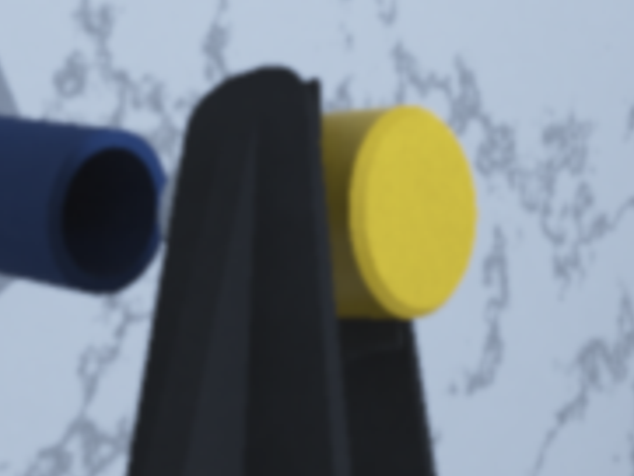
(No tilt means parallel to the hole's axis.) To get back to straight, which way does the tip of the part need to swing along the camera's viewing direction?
Toward the camera
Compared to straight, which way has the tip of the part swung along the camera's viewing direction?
Away from the camera
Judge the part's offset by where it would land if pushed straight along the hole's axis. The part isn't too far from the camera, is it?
Yes, it is.
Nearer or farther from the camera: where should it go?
nearer
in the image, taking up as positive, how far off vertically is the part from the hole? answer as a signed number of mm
+1 mm
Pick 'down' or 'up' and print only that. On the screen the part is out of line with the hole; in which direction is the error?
up
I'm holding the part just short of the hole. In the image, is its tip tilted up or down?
Down
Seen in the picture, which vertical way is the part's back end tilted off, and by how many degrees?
Up, 7°
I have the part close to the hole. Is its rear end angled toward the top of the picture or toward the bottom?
Top
